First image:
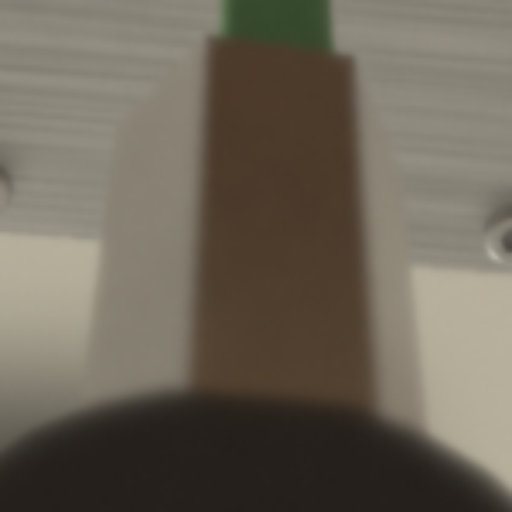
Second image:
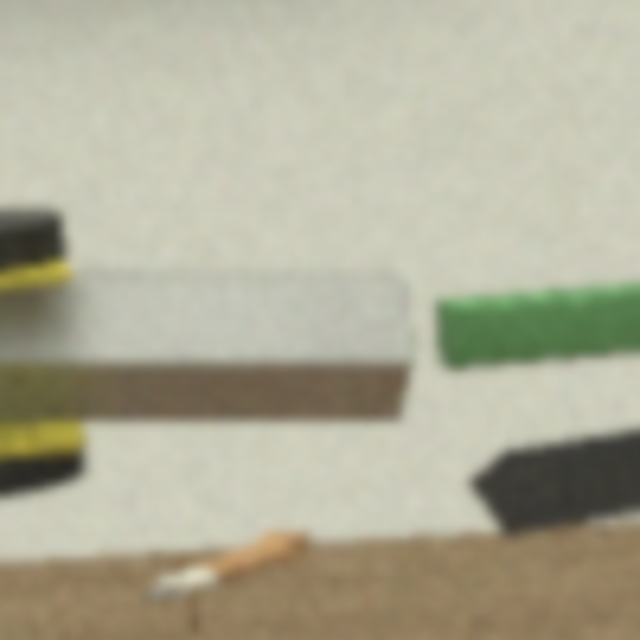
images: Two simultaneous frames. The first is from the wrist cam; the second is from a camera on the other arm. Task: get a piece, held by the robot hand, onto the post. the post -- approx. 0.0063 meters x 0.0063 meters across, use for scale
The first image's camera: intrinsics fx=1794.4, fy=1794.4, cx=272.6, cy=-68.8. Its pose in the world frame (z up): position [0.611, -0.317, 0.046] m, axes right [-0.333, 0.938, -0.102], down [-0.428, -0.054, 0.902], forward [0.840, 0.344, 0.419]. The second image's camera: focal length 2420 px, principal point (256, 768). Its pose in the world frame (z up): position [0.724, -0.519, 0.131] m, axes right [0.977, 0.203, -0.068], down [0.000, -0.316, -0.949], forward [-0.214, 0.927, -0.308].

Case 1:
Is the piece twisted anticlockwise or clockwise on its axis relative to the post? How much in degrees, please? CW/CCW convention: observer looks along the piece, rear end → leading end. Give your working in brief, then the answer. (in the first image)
Across its leading end, its midline runs from (125, 125) to (390, 162)
Matched to the post, that would run from (124, 133) to (392, 155)
So it's rolled about 4° clockwise
Answer: Clockwise, 4 deg

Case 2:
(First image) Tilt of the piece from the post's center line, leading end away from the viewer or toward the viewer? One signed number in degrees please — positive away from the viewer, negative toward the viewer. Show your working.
If it were straight, the piece would be seen about 32° from end-on
It's seen about 37° from end-on
Its rear end leans 37 - 32 = 5° away from the viewer, so its leading end points toward the viewer
Answer: -5

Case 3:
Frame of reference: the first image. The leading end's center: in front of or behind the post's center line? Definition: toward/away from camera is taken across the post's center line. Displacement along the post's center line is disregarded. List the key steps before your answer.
The first image: leading end at (259, 144), post at (274, 111)
The second image: leading end at (399, 345), post at (442, 334)
Let g be the gap along the axis, d the offset away from the first image's camera, and s the offset to the right in the first image
s ≈ -0.9 mm
In the first image it looks 1.8 mm out along the axis: 0.51 g + 0.86 d + 0.01 s = 1.8
In the second image it looks 4.3 mm out along the axis: 0.98 g - 0.01 d + 0.19 s = 4.3
Solving: g = 4.6 mm, d = -0.6 mm
Answer: In front
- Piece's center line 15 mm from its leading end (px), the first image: (257, 337)
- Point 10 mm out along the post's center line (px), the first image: (275, 211)
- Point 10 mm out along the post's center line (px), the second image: (341, 343)
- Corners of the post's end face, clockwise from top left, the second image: (434, 298), (447, 306), (450, 371), (437, 362)
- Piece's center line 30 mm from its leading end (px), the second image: (91, 346)
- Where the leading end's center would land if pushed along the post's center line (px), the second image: (444, 341)
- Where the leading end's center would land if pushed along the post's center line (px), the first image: (259, 101)

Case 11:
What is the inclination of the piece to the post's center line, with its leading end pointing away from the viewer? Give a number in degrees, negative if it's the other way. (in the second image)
+1
